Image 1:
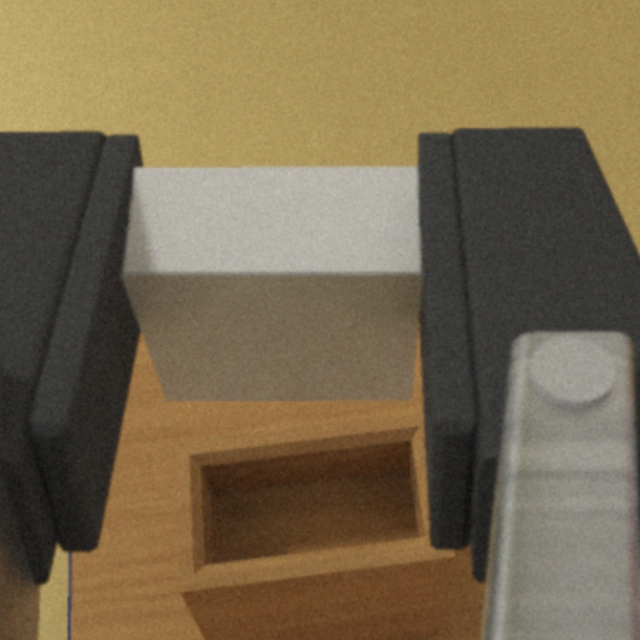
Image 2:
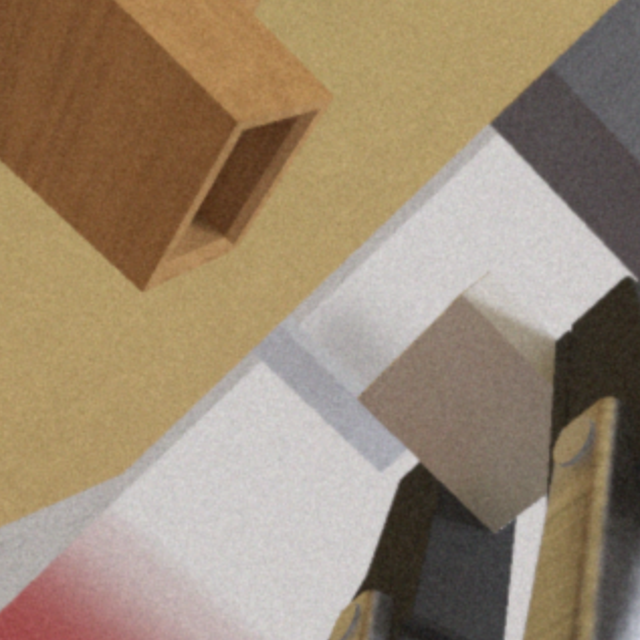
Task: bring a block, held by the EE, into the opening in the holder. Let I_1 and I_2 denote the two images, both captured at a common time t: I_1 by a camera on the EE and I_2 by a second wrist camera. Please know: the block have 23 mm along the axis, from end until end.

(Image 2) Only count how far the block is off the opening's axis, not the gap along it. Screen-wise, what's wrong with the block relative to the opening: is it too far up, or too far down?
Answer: It's too far up on the screen.

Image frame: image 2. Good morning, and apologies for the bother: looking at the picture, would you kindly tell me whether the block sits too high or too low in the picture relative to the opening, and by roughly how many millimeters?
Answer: Too high, by 3.3 mm

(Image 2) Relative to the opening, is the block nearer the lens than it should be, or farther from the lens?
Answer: Farther
